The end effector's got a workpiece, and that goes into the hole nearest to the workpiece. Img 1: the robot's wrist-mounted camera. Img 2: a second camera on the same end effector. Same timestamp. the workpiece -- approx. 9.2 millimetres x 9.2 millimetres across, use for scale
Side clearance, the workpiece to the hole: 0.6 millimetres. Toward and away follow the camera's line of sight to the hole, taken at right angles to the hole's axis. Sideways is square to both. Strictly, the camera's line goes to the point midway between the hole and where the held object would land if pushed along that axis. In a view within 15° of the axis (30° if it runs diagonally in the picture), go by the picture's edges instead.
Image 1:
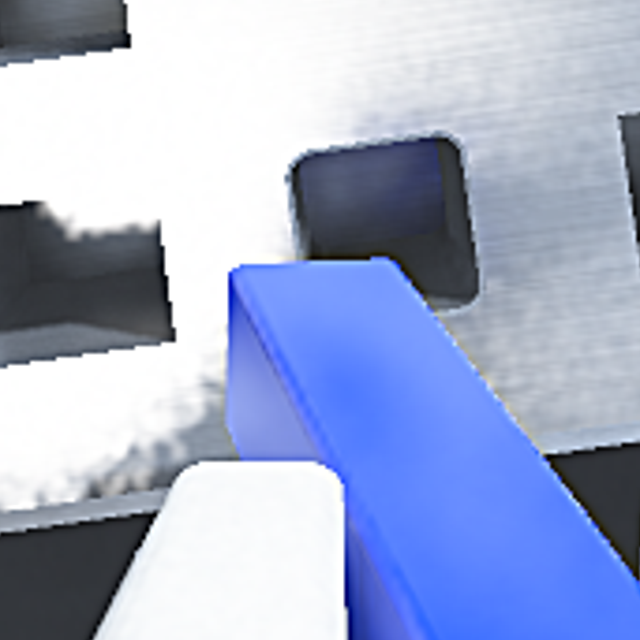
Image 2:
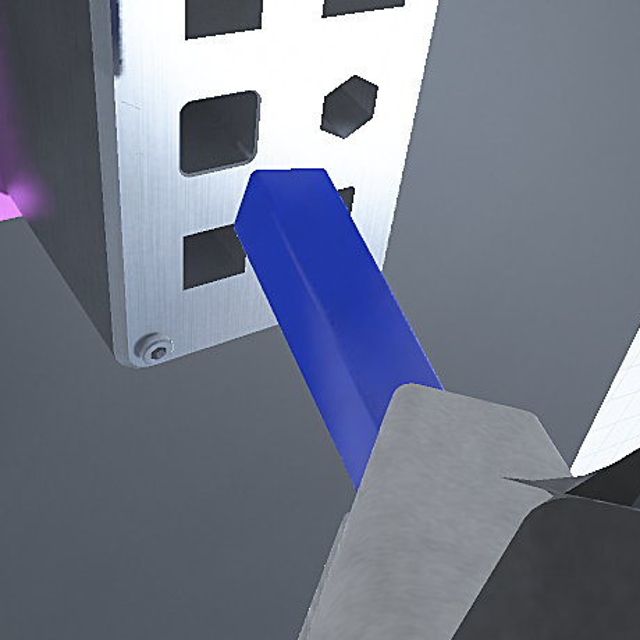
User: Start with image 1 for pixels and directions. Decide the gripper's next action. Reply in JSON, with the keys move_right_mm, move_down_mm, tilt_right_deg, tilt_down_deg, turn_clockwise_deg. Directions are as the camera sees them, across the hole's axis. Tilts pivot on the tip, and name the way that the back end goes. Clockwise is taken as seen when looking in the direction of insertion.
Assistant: {"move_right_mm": 4.4, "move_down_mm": -3.8, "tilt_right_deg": -9, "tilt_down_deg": -7, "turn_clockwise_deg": -8}
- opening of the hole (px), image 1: x=385, y=231
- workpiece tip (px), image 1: x=312, y=346
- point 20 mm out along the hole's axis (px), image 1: x=396, y=276
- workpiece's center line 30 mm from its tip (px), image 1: x=427, y=550
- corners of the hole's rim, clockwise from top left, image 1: x=287, y=157, x=458, y=133, x=483, y=305, x=311, y=330
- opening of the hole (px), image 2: x=220, y=134
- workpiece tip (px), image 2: x=280, y=199
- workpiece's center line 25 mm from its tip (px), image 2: x=369, y=377
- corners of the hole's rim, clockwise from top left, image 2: x=181, y=104, x=259, y=90, x=254, y=160, x=181, y=177
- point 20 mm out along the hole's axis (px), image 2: x=302, y=230
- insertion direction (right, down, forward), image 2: [-0.58, -0.69, 0.43]
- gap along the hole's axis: 20 mm
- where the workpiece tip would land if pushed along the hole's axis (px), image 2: x=198, y=104
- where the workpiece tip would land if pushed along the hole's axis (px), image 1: x=312, y=294
